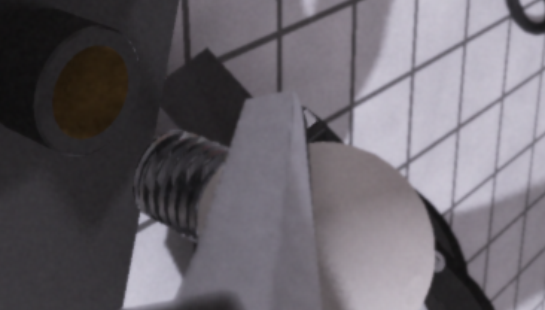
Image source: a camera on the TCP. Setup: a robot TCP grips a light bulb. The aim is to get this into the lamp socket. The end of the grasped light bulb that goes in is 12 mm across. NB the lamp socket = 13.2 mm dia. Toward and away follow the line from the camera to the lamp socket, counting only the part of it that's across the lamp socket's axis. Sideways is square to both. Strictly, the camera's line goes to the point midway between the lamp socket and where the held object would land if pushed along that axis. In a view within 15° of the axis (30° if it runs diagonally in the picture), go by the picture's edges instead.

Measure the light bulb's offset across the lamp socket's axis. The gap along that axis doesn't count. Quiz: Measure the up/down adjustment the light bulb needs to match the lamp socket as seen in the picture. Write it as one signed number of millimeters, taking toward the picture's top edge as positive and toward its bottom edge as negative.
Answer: +5.6 mm

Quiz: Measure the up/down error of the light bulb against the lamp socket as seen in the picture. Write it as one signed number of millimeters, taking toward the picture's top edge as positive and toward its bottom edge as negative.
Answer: -5.6 mm

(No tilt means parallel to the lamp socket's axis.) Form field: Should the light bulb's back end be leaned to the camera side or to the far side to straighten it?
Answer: The back end should be leaned 3° to the far side.

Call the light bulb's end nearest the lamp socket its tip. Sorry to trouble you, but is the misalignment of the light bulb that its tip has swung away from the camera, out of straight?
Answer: Yes
